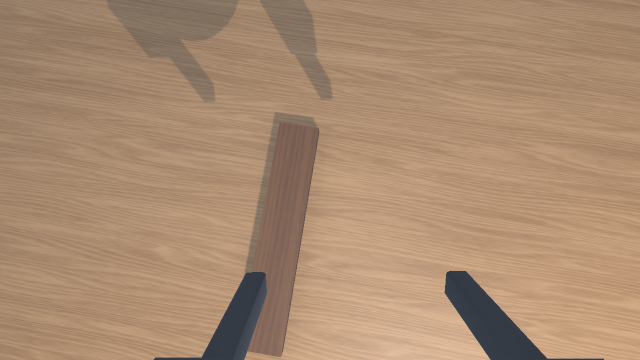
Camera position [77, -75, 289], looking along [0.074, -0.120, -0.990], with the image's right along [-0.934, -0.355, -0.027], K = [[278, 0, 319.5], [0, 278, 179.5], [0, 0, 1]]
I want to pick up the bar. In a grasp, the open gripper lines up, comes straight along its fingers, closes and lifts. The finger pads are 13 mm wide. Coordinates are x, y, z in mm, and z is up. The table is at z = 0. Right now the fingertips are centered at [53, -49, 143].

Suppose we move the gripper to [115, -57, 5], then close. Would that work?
Yes.

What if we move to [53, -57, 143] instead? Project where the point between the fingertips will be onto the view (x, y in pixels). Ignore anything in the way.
[360, 268]

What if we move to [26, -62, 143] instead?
[413, 278]
